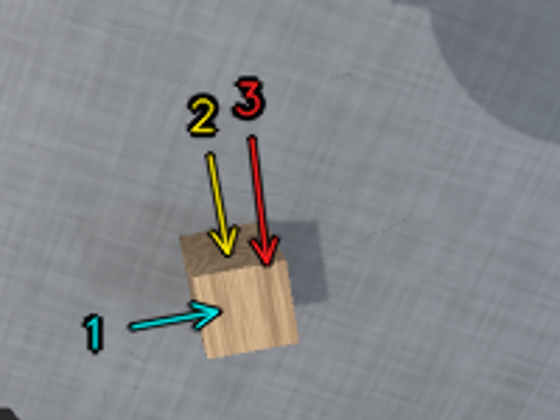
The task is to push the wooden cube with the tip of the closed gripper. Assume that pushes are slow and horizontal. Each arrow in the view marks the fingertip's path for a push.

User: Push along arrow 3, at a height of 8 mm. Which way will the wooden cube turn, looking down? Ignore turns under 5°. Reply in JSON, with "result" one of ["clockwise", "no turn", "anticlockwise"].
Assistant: {"result": "clockwise"}
